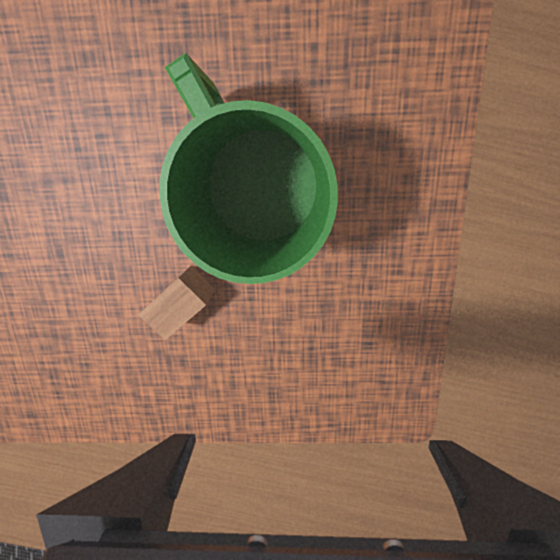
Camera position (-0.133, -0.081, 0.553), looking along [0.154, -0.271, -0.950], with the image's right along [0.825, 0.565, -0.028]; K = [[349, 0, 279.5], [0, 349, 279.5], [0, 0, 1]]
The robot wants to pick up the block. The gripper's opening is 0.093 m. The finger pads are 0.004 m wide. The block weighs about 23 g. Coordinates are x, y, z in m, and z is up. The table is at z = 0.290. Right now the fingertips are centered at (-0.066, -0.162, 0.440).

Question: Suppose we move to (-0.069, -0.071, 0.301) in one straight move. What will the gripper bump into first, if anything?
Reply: The mug

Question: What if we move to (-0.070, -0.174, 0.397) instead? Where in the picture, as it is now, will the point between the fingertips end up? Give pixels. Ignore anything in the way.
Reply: (287, 391)

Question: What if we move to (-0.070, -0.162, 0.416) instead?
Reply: (301, 398)
